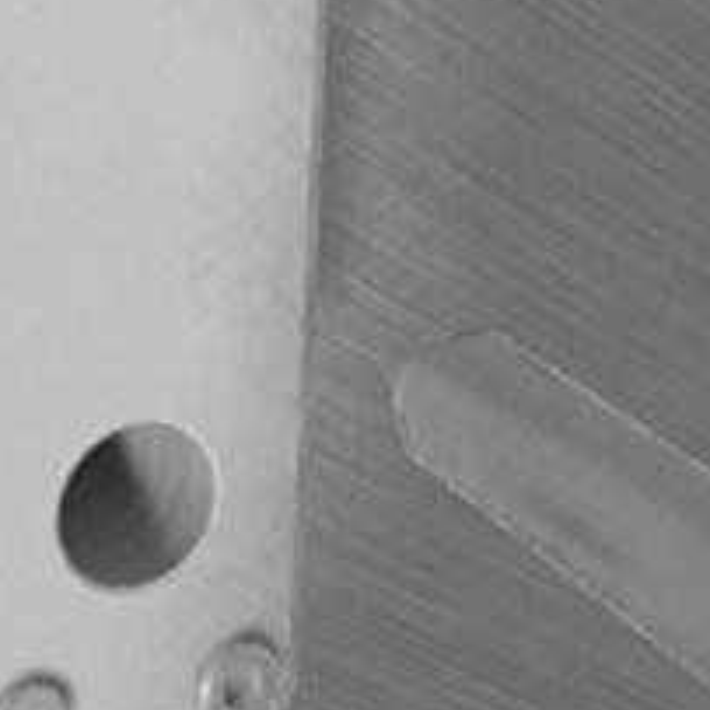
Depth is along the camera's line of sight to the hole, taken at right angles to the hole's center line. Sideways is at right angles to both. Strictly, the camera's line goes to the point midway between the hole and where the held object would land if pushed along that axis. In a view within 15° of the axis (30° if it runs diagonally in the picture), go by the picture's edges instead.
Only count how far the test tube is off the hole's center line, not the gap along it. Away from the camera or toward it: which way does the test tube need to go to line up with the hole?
toward

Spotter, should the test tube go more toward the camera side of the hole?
Yes

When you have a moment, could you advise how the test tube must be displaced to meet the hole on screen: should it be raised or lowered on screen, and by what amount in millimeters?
Lowered, 14.8 mm

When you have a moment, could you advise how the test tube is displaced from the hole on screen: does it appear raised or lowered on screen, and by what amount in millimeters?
Raised, 14.8 mm

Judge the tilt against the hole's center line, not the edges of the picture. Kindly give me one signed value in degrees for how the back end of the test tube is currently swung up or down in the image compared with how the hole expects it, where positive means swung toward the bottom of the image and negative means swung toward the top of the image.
+5°

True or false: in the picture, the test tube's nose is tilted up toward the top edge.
True

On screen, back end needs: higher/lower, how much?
Higher, 5°
